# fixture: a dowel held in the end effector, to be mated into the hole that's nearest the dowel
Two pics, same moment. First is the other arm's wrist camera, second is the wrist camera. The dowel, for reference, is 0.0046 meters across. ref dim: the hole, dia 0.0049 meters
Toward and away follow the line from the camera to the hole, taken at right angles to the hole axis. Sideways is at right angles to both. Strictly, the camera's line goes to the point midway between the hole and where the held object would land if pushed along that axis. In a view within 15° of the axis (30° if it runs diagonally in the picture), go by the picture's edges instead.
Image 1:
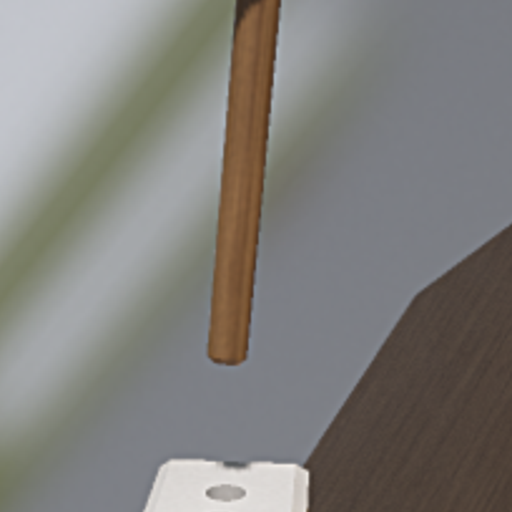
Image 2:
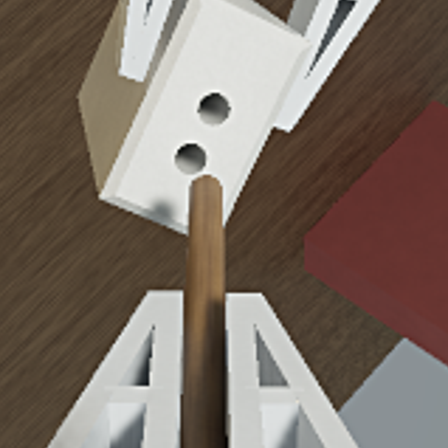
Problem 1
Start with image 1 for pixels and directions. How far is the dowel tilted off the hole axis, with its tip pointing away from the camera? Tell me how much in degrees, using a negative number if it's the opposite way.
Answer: -10
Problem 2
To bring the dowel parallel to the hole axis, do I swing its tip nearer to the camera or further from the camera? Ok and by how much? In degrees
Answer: 10 deg further
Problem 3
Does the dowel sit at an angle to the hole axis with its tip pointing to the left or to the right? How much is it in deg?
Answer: 5 deg left
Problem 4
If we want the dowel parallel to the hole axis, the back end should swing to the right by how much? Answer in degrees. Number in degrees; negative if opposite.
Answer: -5
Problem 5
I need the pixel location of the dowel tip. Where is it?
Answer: [226, 363]
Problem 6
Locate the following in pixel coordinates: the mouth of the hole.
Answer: [225, 492]
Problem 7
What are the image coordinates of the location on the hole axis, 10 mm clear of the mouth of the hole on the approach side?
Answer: [226, 413]
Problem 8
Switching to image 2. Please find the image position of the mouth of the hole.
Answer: [190, 159]
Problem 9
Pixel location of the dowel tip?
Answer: [205, 188]
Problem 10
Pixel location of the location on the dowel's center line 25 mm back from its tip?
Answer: [204, 273]
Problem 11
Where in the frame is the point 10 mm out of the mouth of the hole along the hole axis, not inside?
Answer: [199, 176]
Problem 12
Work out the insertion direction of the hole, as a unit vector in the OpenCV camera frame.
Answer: [-0.12, -0.40, 0.91]
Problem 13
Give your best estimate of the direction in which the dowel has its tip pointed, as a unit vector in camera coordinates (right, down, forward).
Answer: [0.02, -0.52, 0.85]
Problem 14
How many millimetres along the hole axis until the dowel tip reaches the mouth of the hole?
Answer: 15.9 mm
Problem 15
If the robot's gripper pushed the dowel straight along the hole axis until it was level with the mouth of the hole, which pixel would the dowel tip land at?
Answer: [190, 159]
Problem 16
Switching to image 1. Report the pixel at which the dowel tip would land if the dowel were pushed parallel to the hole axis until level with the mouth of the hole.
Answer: [225, 492]
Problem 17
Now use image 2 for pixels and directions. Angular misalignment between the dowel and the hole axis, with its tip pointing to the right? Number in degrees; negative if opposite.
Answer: 11
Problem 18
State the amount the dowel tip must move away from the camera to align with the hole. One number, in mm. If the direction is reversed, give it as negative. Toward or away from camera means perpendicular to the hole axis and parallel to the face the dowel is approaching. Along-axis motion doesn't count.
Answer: 0.0
